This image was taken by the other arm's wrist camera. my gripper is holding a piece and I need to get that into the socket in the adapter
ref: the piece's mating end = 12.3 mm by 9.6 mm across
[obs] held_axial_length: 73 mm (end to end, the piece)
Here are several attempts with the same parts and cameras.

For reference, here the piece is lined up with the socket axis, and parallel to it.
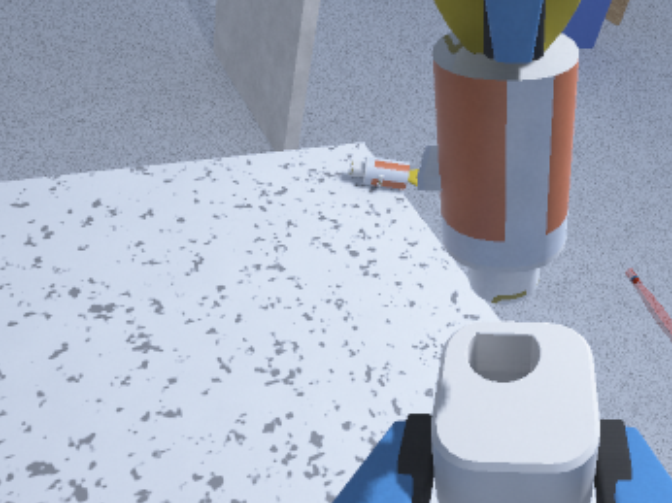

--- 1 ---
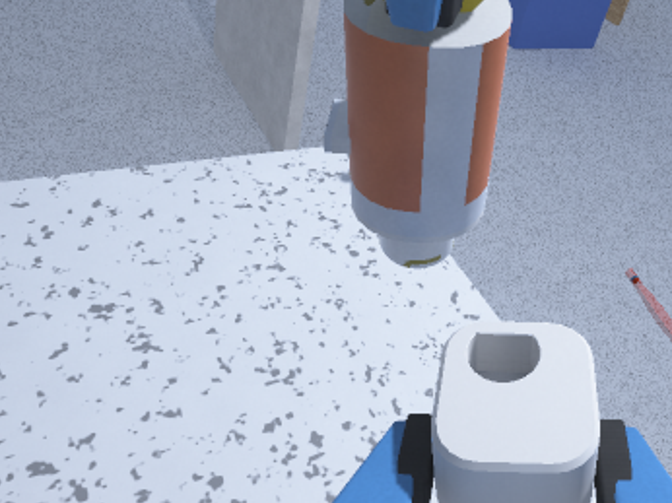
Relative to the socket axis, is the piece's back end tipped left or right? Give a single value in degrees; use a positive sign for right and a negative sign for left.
+6
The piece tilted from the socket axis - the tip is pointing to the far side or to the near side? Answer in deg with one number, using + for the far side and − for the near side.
+9
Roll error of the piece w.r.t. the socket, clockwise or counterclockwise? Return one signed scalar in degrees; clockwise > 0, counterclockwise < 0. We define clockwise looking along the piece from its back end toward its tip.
-5
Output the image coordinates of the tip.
(417, 241)

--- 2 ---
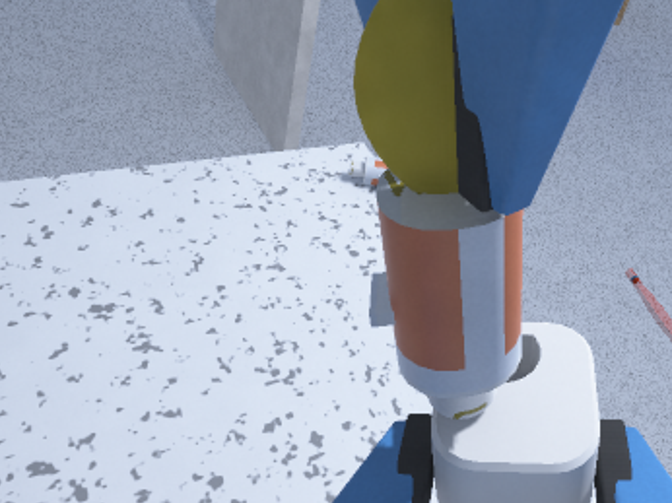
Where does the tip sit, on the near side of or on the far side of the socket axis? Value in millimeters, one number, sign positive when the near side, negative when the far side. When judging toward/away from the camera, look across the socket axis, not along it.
+9.6
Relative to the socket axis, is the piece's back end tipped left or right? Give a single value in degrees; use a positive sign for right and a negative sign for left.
-1
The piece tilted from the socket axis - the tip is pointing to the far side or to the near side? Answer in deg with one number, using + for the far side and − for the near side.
0
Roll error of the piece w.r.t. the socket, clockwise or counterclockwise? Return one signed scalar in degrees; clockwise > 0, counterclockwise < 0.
-9
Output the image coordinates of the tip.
(461, 390)

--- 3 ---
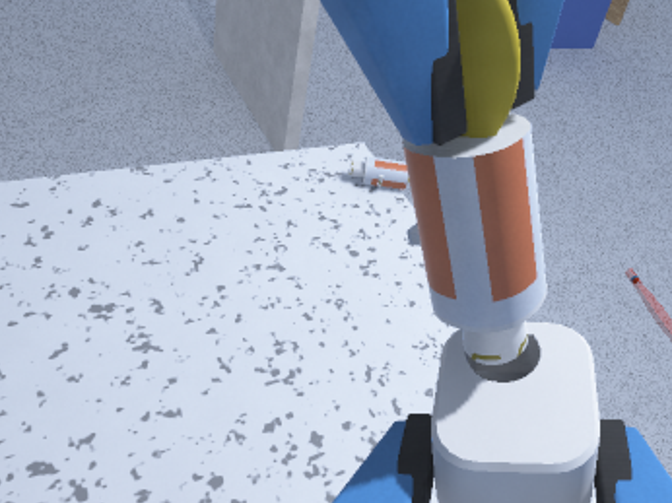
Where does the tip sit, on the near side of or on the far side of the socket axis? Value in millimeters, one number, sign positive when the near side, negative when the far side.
-0.8
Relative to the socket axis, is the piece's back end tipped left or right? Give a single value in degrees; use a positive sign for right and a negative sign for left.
-6
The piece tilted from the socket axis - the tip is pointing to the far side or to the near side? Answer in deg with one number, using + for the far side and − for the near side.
-9
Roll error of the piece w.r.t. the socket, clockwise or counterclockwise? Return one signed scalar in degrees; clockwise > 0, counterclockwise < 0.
+28
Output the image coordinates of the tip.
(496, 343)

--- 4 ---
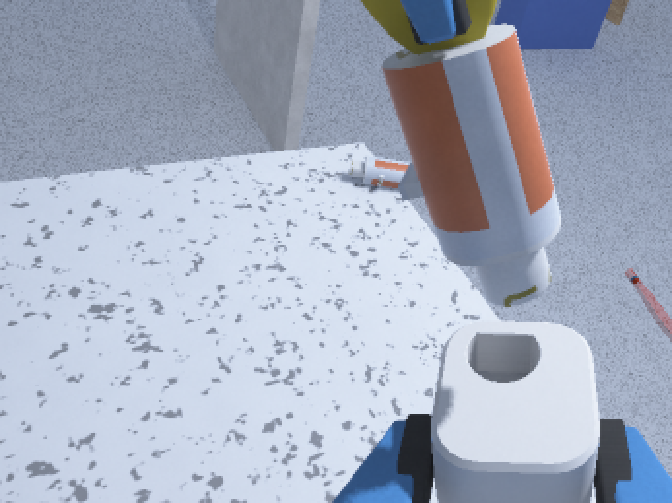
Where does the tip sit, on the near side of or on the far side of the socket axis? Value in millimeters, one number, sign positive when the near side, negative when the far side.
+1.4
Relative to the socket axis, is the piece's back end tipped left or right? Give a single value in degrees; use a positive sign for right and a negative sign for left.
-15
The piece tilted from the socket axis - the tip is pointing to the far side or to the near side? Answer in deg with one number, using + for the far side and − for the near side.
-10
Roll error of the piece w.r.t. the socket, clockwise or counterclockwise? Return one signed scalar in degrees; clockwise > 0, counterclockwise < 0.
0
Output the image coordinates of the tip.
(517, 285)

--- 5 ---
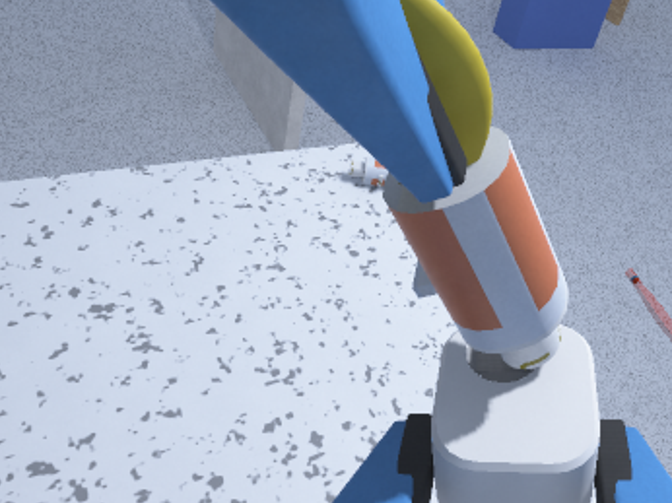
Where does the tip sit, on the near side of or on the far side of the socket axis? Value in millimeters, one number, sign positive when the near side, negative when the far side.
-0.3
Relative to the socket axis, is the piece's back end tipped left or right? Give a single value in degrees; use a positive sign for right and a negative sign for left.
-19
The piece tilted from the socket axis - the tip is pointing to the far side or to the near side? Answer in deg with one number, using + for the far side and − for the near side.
+4
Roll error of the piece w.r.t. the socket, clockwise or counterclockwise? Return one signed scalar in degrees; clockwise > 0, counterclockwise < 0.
0
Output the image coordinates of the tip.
(531, 342)

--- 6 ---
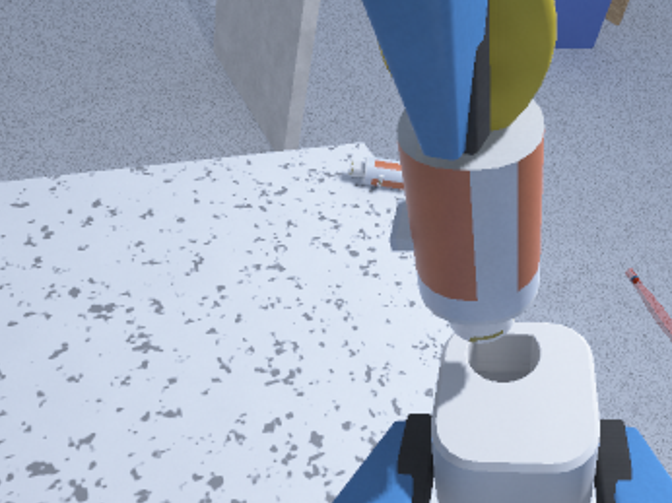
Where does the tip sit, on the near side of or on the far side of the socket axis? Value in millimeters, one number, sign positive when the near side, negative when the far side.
+0.2
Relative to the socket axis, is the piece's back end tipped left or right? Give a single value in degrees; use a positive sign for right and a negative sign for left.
-1
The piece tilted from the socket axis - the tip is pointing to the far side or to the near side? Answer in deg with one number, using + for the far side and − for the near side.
+7
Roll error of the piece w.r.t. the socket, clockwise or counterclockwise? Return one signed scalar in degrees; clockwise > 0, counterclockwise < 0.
-1
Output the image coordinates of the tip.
(481, 316)

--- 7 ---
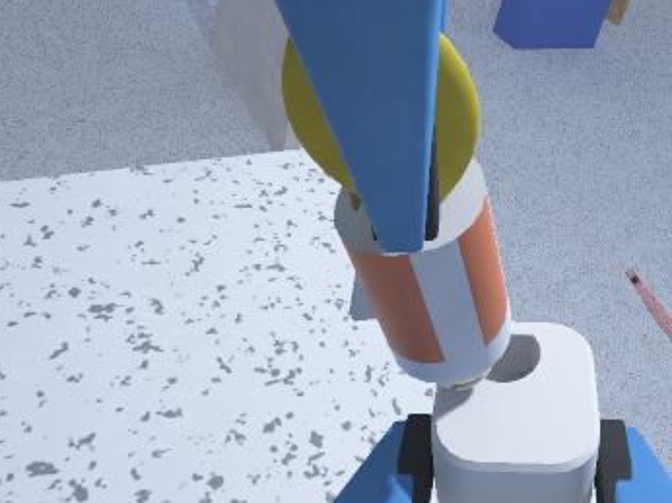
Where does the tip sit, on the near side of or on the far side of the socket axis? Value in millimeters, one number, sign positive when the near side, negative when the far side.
+4.5
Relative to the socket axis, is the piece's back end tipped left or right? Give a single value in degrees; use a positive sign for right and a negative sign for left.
-7
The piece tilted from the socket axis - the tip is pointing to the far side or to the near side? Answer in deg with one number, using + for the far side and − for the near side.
+11
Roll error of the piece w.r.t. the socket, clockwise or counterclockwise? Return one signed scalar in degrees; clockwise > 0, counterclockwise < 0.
-4
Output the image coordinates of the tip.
(461, 359)
